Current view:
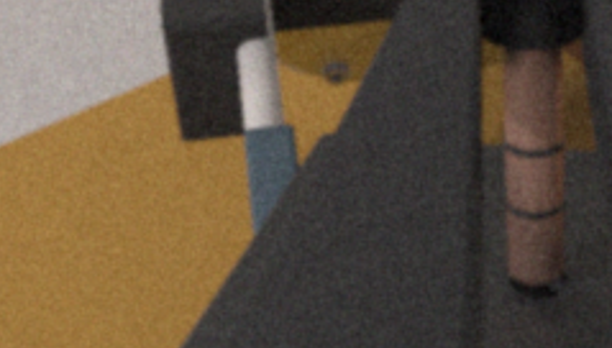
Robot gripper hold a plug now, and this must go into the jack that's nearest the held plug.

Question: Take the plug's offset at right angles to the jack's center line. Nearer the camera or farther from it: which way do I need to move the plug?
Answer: Farther from it.
